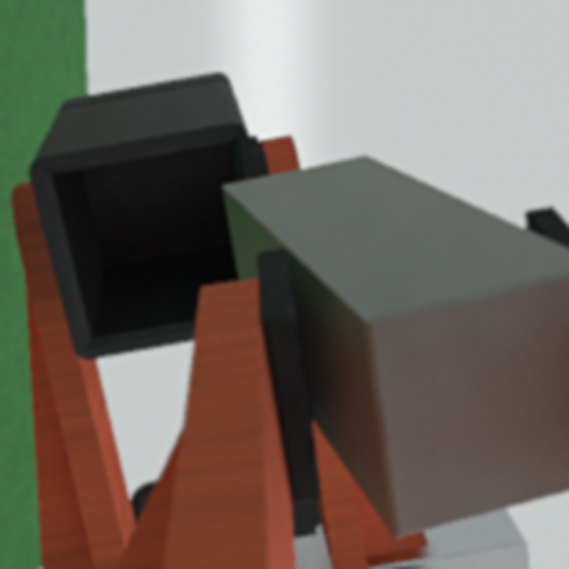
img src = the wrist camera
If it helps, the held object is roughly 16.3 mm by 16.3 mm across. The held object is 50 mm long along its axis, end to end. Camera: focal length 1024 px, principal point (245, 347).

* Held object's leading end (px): (305, 241)
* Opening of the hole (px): (158, 246)
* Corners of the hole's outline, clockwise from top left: (49, 176), (230, 143), (259, 311), (91, 342)
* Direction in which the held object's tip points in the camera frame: [-0.20, -0.32, 0.93]
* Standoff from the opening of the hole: 11.3 mm
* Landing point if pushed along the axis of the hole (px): (293, 213)
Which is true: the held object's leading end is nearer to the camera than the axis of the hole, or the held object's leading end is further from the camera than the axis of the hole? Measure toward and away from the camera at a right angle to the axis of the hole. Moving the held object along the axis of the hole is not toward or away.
Nearer
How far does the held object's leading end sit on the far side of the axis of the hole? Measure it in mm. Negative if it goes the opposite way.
-1.1
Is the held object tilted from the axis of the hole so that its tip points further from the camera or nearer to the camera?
Further
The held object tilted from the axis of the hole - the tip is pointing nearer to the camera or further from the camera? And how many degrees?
Further, 3.1 deg
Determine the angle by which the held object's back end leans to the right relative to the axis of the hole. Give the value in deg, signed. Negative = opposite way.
8.4
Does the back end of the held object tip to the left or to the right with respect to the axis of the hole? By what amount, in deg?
Right, 8.4 deg
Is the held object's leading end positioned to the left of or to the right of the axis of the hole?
Right
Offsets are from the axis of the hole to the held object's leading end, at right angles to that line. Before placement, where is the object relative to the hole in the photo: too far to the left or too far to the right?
It's too far to the right.
